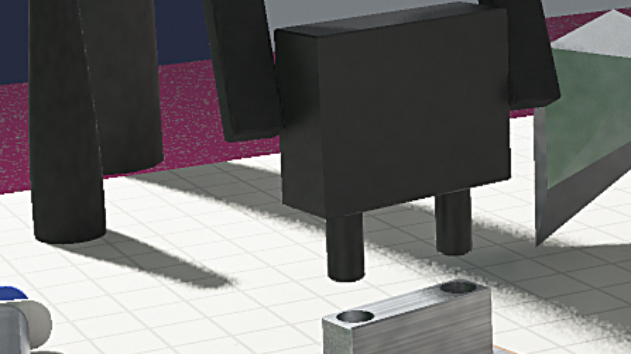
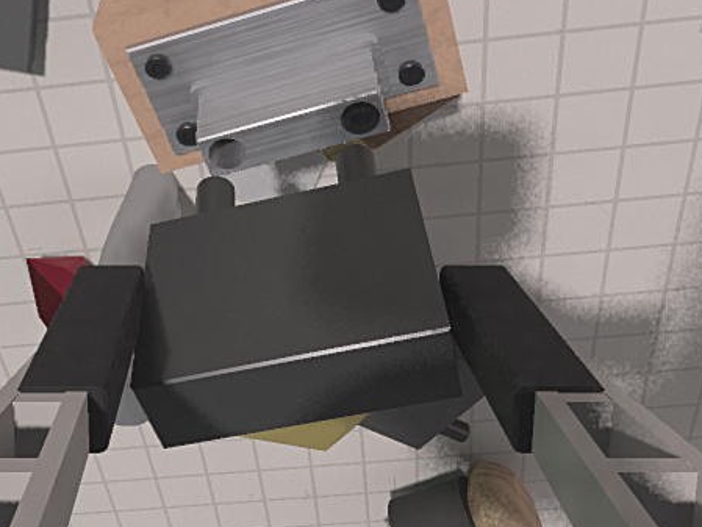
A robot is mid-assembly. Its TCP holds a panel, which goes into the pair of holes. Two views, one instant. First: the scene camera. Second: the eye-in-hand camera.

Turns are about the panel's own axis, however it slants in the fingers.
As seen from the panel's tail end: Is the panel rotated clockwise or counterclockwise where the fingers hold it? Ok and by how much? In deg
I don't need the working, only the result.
Counterclockwise, 16°
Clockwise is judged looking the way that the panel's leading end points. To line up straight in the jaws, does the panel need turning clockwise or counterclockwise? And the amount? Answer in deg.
Clockwise, 16°
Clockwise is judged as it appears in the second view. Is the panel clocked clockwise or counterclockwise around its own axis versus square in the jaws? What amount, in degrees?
Counterclockwise, 16°
